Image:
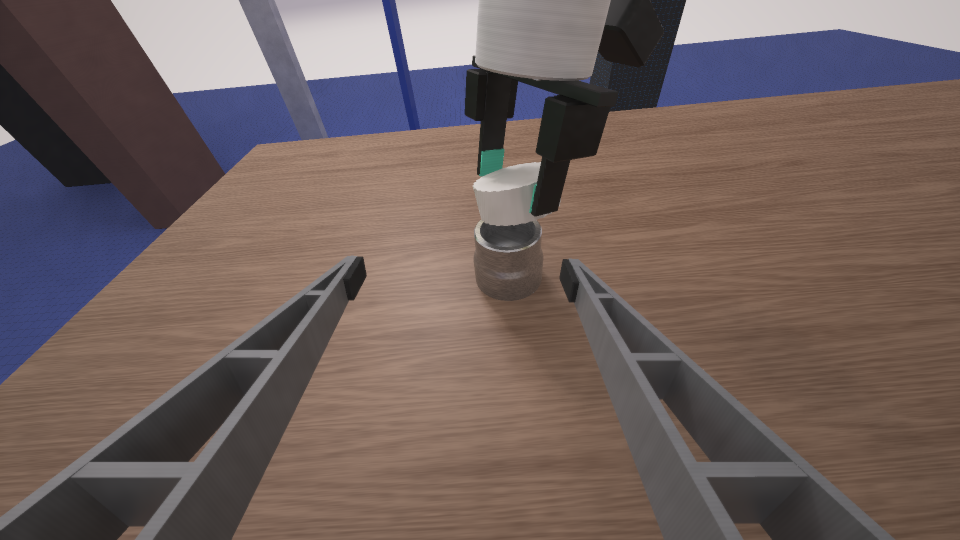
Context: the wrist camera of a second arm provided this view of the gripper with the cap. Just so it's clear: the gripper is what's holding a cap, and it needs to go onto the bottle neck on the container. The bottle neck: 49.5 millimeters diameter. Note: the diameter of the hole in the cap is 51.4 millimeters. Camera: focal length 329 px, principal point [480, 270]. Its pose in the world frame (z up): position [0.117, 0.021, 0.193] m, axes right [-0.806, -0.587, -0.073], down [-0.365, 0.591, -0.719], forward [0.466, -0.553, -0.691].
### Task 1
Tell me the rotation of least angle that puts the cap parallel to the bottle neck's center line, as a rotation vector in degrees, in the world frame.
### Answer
[-5, -16, 0]
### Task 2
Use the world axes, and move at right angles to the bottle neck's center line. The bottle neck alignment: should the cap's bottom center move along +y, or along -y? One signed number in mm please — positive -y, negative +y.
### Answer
-5.2
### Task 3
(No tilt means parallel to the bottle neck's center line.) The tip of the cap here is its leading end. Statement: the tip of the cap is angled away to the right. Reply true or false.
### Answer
true
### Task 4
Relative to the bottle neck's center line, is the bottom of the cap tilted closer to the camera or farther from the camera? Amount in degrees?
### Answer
Closer, 13°
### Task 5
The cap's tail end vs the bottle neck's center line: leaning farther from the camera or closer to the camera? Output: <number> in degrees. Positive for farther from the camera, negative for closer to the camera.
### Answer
13
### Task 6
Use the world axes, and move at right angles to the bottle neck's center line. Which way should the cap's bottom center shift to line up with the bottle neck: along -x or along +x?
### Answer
+x
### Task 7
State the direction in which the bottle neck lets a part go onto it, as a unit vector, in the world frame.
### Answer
[0.00, 0.00, -1.00]
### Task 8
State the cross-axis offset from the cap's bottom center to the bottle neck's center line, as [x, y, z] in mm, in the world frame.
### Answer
[7.0, 5.2, 0.0]
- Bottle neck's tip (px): [507, 229]
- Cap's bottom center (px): [519, 208]
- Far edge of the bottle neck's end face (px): [507, 210]
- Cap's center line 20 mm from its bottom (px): [514, 179]
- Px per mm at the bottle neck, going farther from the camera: 0.8
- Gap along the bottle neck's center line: 17.1 mm
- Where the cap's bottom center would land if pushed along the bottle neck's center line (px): [519, 228]
